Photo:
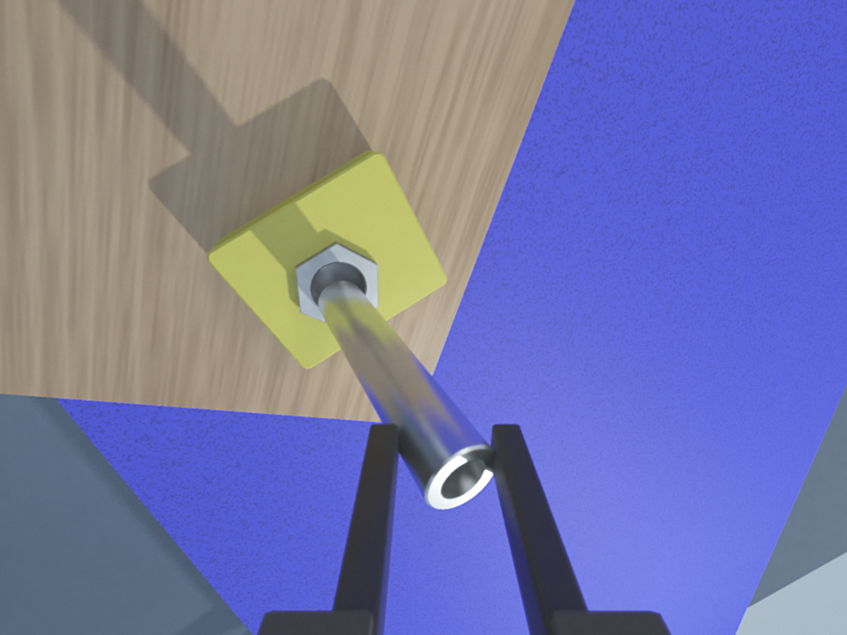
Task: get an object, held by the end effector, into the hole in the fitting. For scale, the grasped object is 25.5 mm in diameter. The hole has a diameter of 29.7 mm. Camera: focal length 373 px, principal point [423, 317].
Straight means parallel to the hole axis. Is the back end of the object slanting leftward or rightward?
It slants rightward.

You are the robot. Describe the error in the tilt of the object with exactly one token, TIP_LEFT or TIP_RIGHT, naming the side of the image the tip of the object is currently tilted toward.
TIP_LEFT

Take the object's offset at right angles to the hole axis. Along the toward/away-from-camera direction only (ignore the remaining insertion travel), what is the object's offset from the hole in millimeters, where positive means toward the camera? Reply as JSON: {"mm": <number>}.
{"mm": -6.2}

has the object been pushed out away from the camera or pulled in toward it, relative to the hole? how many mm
pushed out away from the camera, 6.2 mm

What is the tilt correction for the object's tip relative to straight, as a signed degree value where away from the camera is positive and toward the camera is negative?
+7°
